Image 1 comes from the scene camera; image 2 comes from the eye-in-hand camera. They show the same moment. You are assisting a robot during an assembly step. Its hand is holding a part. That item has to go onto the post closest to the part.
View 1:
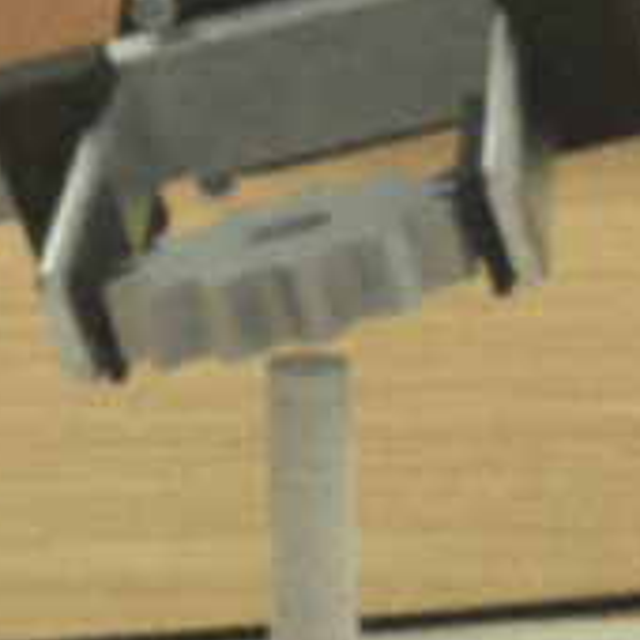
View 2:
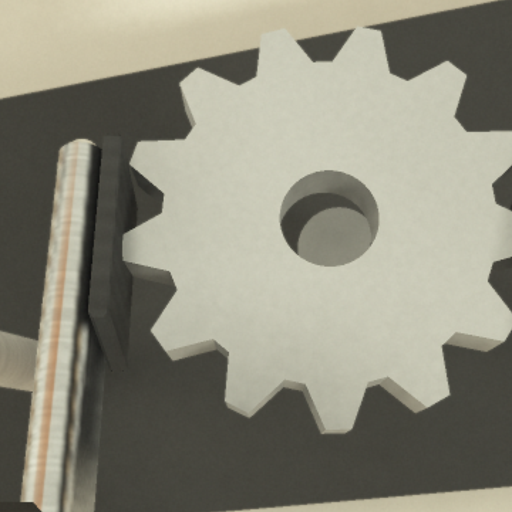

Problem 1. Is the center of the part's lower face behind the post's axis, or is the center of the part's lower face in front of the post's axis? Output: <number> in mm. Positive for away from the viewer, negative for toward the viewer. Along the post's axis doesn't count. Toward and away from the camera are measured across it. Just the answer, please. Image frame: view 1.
0.3
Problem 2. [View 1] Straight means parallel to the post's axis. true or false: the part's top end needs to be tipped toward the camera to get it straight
true
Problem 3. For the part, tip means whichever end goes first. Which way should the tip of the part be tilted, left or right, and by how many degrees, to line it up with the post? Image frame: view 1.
Left, 15 degrees
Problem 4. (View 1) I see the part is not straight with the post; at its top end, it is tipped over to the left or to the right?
It is tipped to the left.
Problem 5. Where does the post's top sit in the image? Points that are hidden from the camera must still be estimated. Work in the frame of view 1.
(308, 363)
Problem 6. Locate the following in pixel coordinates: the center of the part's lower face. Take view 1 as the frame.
(307, 301)
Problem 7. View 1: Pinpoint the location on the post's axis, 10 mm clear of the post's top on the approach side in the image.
(306, 262)
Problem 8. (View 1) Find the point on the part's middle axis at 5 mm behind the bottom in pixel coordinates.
(293, 252)
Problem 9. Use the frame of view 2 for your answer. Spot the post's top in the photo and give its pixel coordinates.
(337, 246)
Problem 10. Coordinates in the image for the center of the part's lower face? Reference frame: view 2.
(324, 236)
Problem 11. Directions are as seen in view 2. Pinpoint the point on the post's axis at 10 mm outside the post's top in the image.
(316, 224)
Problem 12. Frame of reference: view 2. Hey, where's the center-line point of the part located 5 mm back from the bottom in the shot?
(327, 224)
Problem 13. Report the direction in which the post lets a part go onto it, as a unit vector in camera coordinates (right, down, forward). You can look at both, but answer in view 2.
[0.26, 0.20, 0.94]
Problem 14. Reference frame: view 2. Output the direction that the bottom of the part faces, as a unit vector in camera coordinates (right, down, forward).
[0.00, 0.22, 0.98]
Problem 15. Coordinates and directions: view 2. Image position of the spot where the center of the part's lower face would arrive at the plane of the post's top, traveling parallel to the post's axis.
(336, 249)
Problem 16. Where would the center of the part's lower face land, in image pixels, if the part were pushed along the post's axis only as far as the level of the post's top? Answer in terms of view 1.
(309, 362)
